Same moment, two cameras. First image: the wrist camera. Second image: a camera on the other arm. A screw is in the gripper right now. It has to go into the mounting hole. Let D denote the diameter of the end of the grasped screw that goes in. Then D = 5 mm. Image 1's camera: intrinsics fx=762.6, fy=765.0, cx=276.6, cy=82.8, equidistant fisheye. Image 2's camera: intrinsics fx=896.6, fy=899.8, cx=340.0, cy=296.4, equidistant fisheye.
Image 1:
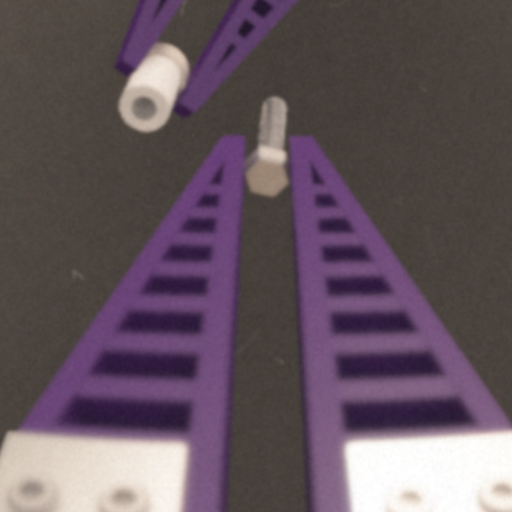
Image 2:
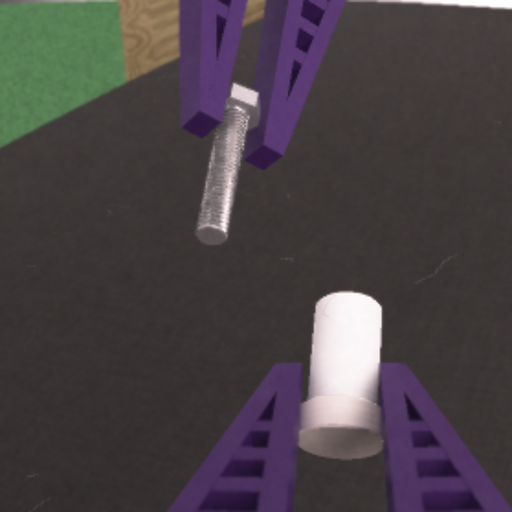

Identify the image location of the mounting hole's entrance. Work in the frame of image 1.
[143, 108]

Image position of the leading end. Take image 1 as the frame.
[274, 107]

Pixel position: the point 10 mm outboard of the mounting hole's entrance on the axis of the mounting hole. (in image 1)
[135, 127]

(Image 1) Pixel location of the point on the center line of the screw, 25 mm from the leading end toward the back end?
[268, 166]

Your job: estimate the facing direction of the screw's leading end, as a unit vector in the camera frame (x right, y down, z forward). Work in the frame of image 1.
[0.04, -0.39, 0.92]

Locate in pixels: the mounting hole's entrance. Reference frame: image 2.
[348, 307]

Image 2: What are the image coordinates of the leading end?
[211, 236]

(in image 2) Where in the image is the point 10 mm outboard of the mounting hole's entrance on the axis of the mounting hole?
[352, 257]

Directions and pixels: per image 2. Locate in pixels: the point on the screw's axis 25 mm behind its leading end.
[233, 118]

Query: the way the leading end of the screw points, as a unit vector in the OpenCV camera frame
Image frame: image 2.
[-0.06, 0.83, -0.56]

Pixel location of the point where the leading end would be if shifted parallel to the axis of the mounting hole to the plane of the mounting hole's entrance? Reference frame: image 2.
[210, 237]

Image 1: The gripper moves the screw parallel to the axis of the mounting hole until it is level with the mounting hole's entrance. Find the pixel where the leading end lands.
[274, 106]

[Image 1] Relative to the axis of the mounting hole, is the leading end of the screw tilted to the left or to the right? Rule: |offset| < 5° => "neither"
neither

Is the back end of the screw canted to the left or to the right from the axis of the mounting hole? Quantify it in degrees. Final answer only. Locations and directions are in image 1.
Left, 1°

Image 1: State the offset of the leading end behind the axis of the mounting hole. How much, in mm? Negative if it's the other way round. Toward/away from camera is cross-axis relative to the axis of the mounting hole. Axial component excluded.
-7.4

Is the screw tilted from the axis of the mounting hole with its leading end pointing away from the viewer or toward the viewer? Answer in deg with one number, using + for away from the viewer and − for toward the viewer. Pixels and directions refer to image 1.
-3

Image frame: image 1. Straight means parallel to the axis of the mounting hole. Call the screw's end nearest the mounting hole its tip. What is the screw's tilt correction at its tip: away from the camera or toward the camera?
The tip needs 3° away from the camera.

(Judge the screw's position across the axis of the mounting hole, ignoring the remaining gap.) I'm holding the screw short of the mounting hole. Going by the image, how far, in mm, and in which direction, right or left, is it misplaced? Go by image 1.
26.9 mm, right
